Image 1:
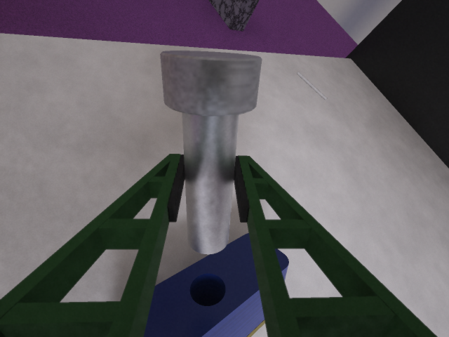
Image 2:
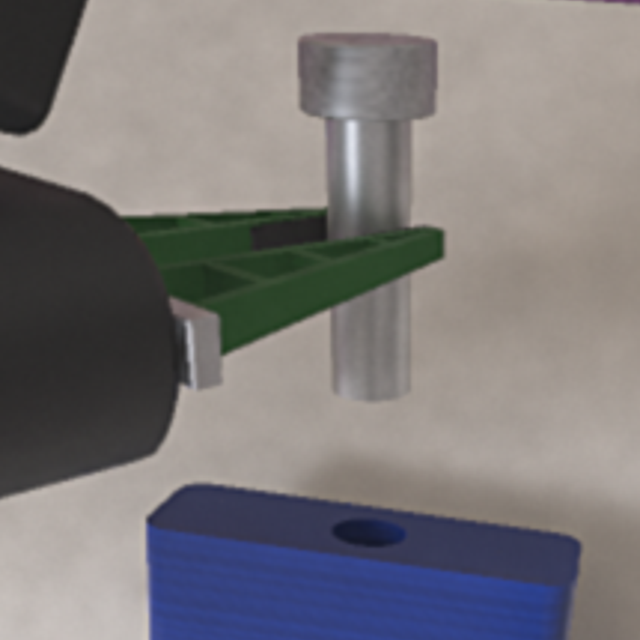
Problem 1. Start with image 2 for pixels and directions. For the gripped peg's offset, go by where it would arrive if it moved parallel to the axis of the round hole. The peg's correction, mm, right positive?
1.4 mm
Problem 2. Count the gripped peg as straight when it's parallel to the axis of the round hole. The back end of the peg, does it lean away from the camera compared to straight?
No
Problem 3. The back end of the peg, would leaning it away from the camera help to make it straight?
Yes
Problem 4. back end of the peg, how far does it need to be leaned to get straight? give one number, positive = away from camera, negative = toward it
+3°
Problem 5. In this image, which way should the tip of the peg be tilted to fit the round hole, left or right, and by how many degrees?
Left, 4 degrees
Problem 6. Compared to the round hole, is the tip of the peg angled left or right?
Right.
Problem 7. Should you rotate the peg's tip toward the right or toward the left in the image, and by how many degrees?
Toward the left, 4°
